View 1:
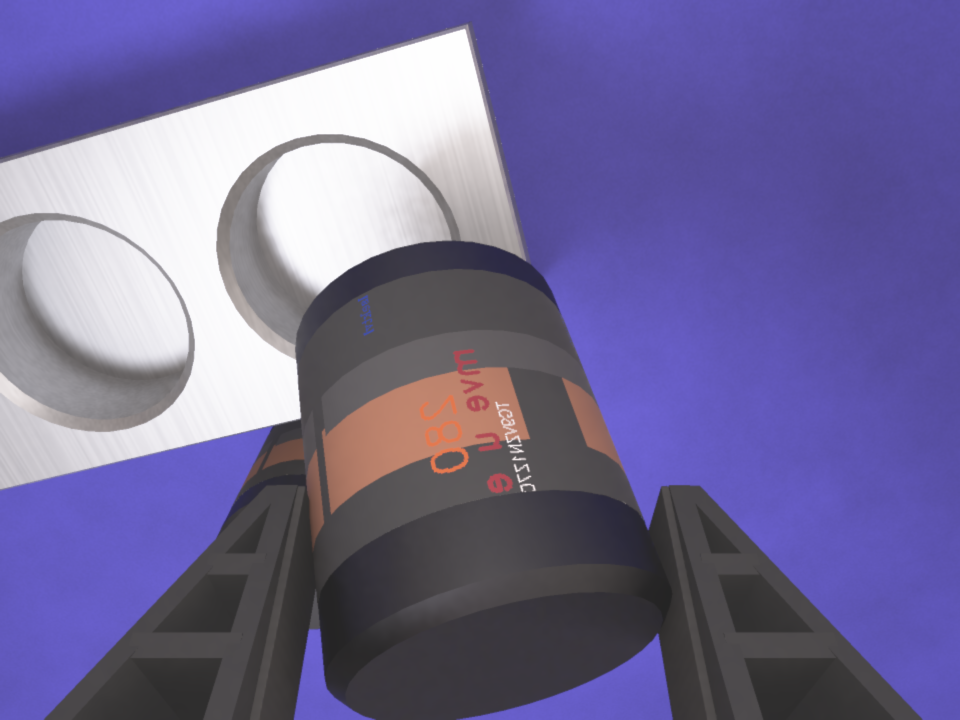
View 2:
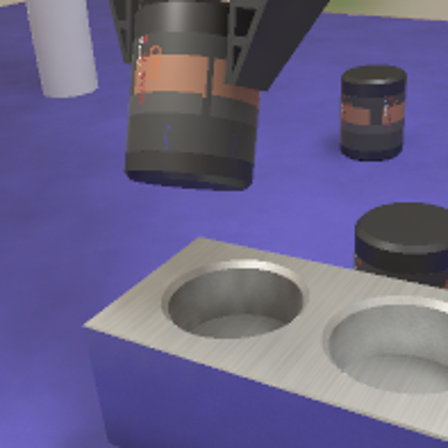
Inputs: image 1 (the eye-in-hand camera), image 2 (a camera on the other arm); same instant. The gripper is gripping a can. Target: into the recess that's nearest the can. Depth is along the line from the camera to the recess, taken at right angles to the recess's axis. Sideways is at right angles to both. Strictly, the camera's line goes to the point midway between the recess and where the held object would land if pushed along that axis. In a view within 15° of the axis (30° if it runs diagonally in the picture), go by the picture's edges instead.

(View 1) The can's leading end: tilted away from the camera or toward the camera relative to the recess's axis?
Toward
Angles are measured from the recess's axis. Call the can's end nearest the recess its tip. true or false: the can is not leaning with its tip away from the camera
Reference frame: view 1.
true
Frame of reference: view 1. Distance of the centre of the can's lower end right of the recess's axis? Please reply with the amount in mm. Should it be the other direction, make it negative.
18.4
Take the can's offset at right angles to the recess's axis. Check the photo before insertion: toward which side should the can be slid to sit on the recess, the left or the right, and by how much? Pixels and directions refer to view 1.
The left, 18.4 mm
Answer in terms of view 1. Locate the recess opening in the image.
[340, 261]
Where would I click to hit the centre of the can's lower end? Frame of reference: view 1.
[427, 333]
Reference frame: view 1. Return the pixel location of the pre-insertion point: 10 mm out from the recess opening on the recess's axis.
[331, 277]
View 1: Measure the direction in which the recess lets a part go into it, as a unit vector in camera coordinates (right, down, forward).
[0.00, -0.43, 0.90]
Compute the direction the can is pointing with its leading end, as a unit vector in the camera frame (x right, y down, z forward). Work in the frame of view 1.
[-0.22, -0.75, 0.62]
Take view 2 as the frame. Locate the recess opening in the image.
[235, 296]
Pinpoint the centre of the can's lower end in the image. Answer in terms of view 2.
[188, 184]
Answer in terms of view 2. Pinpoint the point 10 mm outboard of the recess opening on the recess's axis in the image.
[232, 269]
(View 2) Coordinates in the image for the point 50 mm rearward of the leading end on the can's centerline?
[200, 24]
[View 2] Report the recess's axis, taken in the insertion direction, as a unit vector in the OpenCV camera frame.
[0.08, 0.85, 0.52]
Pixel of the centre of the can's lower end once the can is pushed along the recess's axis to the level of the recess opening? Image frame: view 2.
[198, 275]
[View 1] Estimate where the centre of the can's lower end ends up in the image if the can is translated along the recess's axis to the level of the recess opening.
[439, 267]
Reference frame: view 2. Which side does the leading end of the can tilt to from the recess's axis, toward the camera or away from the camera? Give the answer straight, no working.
Toward
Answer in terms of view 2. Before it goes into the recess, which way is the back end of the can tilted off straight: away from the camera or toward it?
The back end is tilted 26.5° away from the camera.
